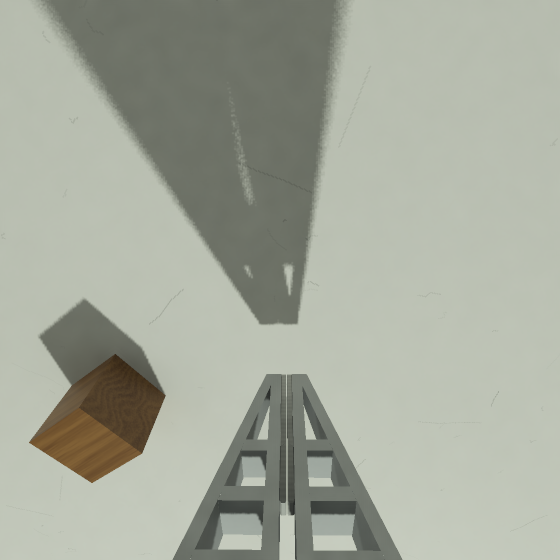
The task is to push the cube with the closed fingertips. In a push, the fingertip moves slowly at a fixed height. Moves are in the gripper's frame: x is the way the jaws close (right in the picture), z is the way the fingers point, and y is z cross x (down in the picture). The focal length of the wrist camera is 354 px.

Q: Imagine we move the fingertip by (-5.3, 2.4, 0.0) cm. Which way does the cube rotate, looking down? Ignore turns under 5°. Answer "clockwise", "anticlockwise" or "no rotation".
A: clockwise
